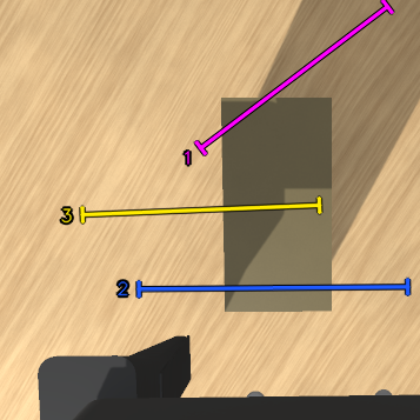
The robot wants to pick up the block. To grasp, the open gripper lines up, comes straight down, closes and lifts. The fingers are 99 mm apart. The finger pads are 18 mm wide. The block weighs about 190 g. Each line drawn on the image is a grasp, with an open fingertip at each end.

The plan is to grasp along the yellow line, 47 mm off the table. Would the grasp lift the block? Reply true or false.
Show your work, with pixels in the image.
Open fingertips: (82, 214) and (319, 205)
Way in: a finger hits the block at (319, 187).
Answer: false
